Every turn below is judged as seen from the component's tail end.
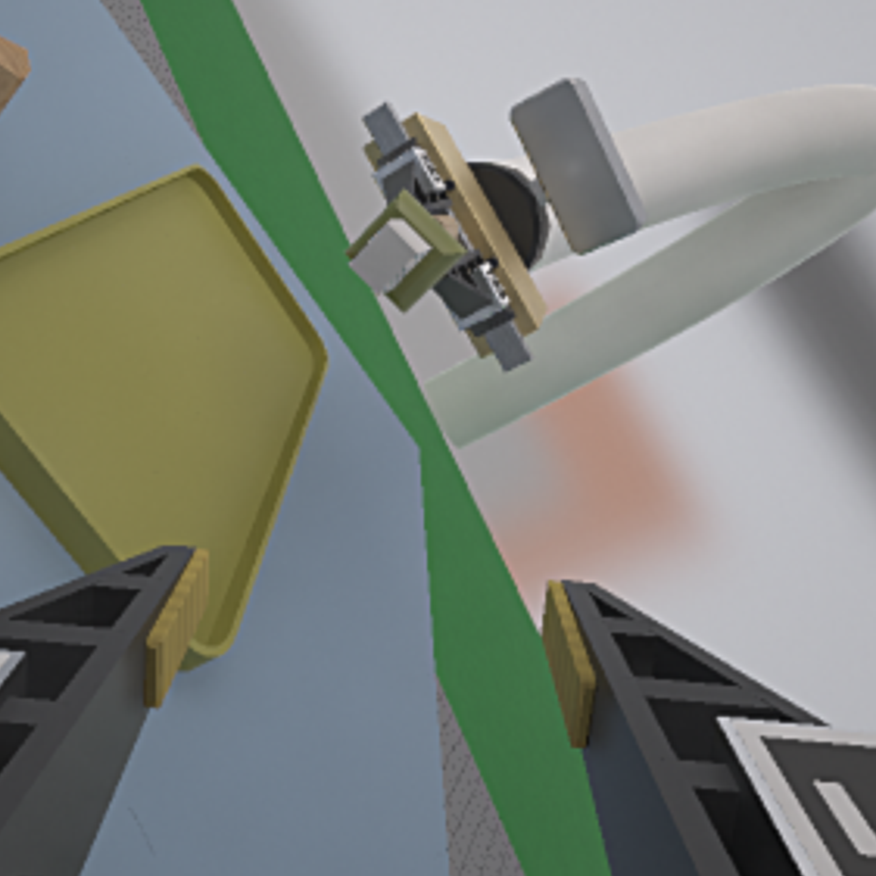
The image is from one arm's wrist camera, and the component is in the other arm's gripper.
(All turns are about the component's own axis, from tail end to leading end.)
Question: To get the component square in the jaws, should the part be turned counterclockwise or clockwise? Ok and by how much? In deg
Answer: counterclockwise, 16 degrees

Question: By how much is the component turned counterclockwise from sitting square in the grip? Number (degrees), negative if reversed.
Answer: -16
